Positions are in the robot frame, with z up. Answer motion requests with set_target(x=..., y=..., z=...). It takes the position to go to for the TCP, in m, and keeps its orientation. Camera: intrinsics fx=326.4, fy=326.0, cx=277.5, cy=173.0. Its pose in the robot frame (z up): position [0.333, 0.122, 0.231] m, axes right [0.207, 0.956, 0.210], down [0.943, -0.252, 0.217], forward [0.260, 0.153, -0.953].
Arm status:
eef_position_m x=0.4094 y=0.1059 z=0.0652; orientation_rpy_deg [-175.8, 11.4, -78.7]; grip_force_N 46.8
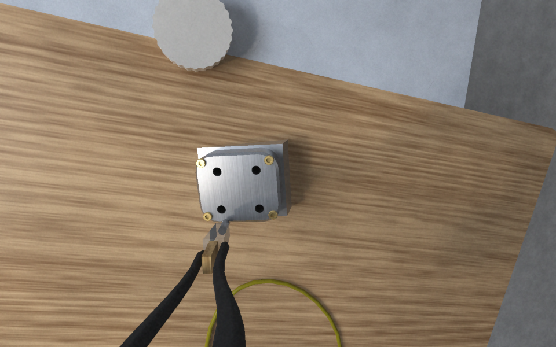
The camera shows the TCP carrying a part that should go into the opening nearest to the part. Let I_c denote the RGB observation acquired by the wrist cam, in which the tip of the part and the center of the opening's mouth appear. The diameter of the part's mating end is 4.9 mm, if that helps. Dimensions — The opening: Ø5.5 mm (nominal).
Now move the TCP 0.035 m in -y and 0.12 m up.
set_target(x=0.4094, y=0.0709, z=0.1852)
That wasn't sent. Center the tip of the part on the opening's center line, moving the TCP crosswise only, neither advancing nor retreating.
set_target(x=0.4011, y=0.1041, z=0.0642)
